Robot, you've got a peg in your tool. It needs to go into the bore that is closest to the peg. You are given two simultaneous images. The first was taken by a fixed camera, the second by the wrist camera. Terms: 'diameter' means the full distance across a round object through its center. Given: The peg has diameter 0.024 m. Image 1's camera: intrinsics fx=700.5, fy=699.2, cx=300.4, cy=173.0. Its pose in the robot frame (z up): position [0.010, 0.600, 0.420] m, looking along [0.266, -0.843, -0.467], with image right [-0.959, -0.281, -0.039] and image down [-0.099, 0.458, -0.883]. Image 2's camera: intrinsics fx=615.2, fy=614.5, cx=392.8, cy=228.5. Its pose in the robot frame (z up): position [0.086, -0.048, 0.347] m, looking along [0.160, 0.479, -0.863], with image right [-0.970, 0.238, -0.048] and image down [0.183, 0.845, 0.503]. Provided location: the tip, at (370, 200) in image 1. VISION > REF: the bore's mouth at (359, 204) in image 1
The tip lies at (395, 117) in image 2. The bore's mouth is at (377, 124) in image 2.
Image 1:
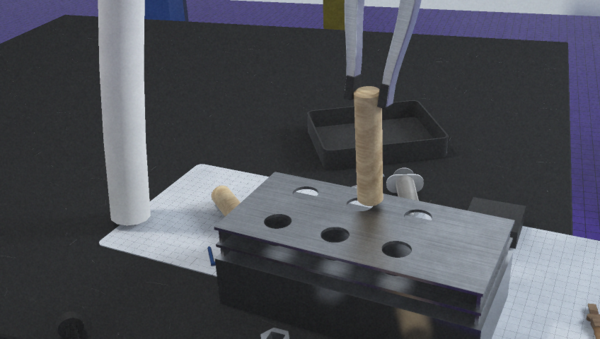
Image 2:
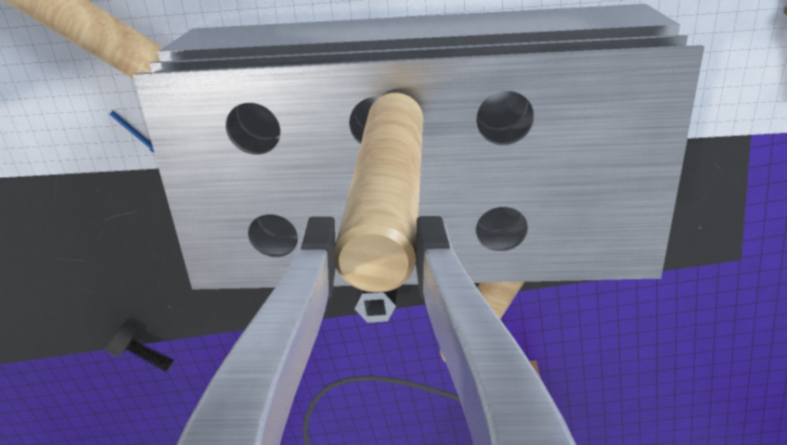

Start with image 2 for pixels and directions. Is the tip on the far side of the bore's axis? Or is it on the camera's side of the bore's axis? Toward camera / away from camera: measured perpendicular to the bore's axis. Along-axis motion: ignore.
camera's side
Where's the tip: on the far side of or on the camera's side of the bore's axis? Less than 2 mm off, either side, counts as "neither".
camera's side
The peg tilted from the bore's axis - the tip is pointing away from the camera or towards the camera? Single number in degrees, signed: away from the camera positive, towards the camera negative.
-2.0
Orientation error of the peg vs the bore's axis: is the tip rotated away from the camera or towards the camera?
towards
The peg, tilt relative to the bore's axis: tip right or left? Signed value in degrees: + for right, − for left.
+0.5
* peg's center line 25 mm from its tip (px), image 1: (369, 177)
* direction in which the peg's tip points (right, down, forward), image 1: [0.07, 0.87, 0.49]
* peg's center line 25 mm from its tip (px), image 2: (392, 140)
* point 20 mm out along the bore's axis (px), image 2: (373, 140)
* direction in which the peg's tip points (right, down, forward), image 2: [0.06, -0.53, 0.85]
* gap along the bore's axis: 3.9 mm
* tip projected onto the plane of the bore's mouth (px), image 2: (396, 114)
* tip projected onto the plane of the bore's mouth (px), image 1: (370, 204)
